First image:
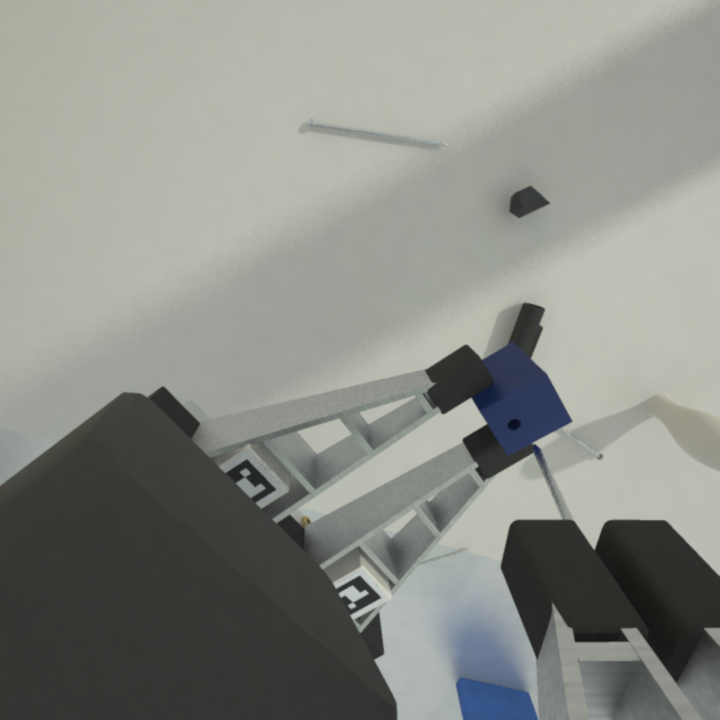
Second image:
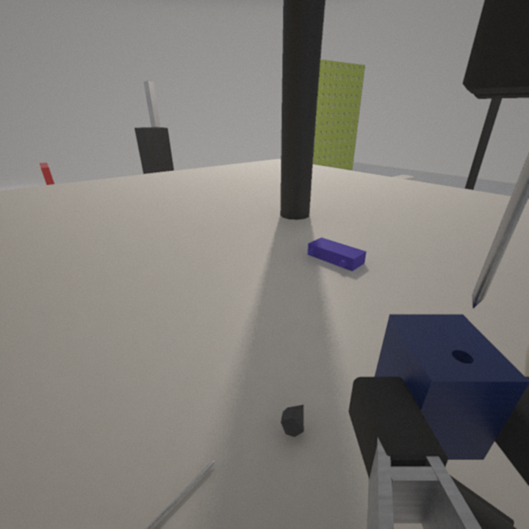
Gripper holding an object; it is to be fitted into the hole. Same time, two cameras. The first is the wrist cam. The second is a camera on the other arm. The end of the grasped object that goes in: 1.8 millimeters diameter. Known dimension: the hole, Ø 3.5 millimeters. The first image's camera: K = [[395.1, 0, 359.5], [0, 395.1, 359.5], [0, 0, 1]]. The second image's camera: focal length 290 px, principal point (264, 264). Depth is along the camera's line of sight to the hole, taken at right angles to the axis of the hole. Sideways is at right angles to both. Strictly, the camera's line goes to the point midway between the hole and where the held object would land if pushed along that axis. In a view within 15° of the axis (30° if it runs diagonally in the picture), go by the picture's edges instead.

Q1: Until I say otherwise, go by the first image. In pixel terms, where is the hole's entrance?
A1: (514, 424)
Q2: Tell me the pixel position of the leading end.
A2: (534, 443)
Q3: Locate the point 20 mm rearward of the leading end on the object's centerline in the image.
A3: (561, 505)
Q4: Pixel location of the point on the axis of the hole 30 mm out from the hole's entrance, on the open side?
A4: (575, 511)
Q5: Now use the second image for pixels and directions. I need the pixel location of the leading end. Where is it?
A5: (473, 307)
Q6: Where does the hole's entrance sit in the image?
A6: (462, 356)
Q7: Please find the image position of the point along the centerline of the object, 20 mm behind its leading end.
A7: (519, 197)
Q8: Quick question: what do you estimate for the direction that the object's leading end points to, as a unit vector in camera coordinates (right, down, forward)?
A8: [0.11, 0.81, 0.57]
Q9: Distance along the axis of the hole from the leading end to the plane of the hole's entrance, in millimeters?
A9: 10.0 mm
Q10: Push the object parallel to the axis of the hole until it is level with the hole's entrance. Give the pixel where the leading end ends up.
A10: (455, 351)
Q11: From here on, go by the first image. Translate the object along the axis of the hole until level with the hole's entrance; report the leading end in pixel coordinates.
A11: (517, 420)
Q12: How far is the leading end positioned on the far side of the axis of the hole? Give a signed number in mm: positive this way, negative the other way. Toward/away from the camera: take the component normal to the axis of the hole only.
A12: -0.5
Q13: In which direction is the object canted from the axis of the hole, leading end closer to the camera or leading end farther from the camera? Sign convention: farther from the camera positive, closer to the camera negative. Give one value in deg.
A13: 6.5
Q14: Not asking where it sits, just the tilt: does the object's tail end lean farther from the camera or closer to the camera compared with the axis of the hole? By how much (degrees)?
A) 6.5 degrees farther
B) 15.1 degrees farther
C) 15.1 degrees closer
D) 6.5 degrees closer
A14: D
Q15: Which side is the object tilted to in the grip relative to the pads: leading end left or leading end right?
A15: Right
